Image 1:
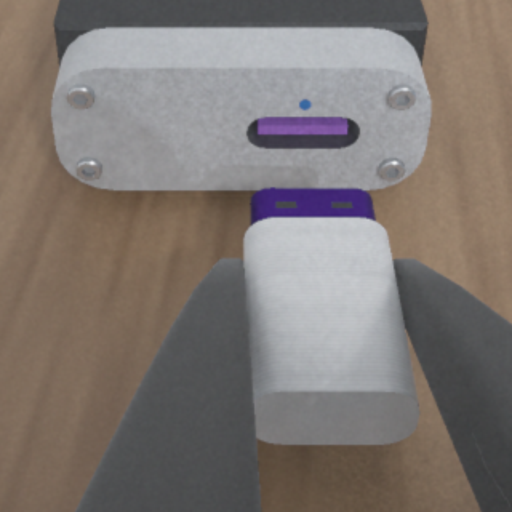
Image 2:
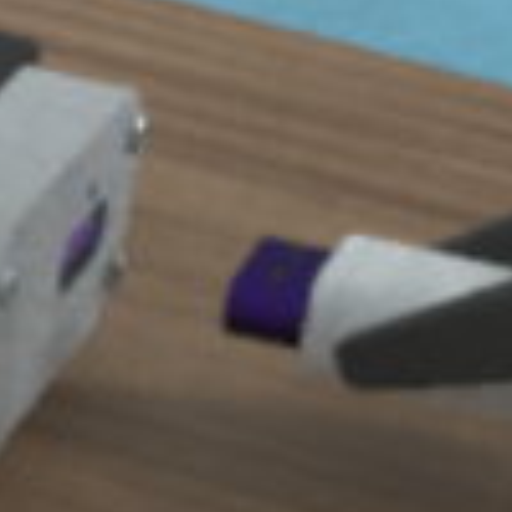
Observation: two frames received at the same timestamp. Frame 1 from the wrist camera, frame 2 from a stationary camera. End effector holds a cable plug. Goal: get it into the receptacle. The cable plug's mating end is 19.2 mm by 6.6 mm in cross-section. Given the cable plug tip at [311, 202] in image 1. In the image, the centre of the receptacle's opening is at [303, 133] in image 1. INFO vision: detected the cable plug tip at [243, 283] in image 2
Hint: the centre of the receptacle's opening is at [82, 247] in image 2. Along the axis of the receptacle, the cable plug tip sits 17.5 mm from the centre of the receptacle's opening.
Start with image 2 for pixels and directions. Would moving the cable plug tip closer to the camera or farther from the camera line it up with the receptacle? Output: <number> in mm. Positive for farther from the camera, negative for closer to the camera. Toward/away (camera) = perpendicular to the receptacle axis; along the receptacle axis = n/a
0.0

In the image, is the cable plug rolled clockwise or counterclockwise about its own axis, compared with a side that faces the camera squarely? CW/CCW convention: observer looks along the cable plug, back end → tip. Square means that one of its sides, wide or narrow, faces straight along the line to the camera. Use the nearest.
counterclockwise

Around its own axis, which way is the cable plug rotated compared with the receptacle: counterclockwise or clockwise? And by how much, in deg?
0°
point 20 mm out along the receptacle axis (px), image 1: [311, 214]
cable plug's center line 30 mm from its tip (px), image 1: [326, 358]
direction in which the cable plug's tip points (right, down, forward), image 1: [0.01, -0.59, 0.80]
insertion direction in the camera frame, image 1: [0.00, -0.60, 0.80]
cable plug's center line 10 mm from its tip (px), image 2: [336, 304]
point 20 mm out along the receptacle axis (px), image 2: [266, 290]
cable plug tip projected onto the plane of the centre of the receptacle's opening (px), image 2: [82, 245]
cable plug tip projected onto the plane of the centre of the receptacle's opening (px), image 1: [303, 132]
